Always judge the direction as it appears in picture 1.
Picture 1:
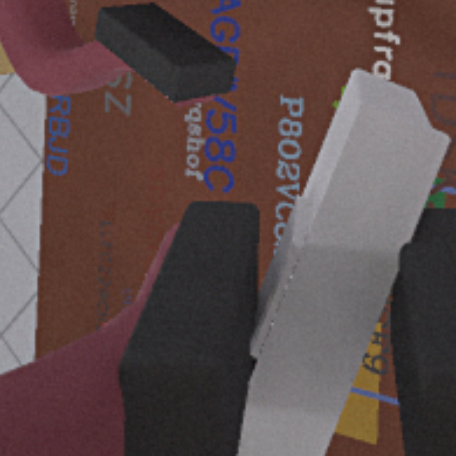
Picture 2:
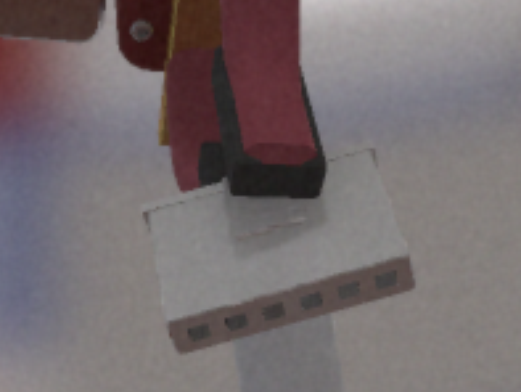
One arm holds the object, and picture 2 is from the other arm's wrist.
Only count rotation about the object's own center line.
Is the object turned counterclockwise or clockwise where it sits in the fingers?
clockwise
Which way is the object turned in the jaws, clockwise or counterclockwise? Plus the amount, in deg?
21.0° clockwise
